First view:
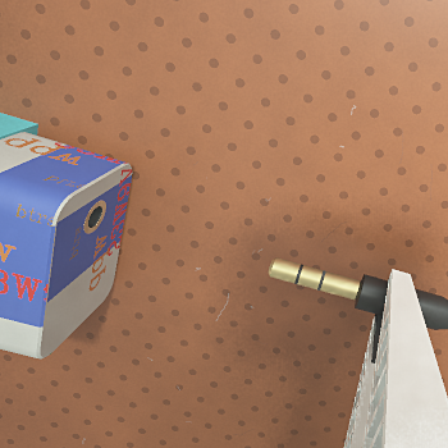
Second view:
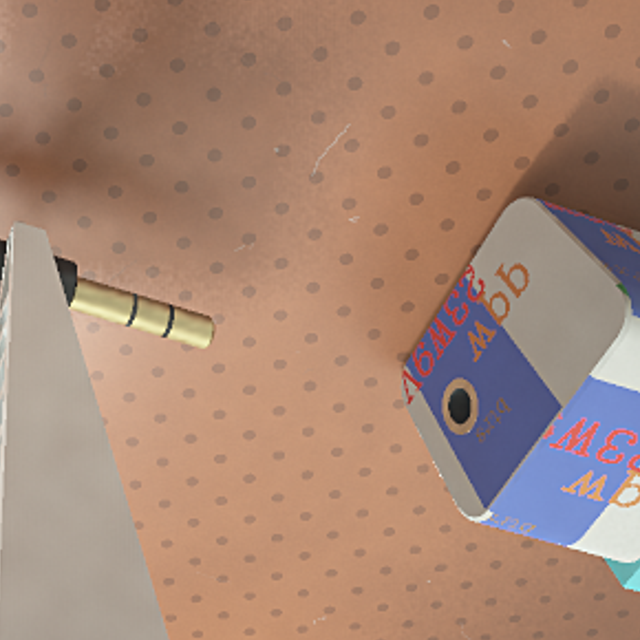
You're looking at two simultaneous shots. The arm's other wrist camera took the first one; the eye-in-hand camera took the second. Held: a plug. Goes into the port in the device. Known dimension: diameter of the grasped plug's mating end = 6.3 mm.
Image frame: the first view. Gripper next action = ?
It's lined up and straight, so slide it straight in.
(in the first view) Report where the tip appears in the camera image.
(270, 266)
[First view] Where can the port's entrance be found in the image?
(95, 217)
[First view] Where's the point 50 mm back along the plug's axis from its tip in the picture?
(416, 306)
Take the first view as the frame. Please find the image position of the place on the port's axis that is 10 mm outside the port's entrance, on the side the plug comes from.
(128, 226)
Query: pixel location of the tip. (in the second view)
(210, 333)
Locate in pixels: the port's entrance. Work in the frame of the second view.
(459, 406)
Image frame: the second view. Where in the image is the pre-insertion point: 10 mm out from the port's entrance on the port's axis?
(416, 393)
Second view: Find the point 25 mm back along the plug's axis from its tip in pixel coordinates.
(91, 297)
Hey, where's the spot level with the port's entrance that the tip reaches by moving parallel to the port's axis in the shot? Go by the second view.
(459, 406)
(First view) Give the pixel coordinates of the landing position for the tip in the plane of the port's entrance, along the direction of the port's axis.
(95, 216)
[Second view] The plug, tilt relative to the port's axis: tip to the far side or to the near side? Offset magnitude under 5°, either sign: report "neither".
neither
